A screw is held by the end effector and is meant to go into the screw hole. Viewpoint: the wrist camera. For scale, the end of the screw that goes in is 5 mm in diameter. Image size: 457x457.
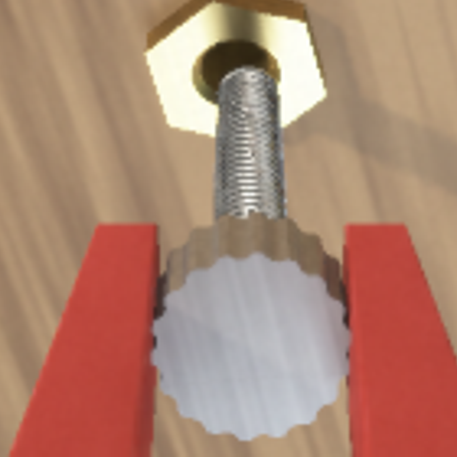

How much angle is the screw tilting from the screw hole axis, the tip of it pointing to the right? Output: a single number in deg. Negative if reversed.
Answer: -0.4

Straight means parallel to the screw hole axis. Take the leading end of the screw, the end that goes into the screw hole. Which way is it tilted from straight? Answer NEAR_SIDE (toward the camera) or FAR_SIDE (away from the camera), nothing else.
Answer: FAR_SIDE

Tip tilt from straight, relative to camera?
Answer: 15.1° away from the camera.

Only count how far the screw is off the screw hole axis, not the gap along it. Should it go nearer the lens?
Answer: Yes
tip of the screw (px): [248, 95]
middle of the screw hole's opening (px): [236, 75]
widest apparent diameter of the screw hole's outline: 72 px
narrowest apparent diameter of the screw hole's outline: 56 px
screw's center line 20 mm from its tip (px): [250, 245]
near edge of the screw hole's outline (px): [236, 46]
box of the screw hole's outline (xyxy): [200, 46, 271, 102]
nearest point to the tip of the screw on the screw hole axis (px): [235, 87]
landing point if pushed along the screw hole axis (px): [248, 82]
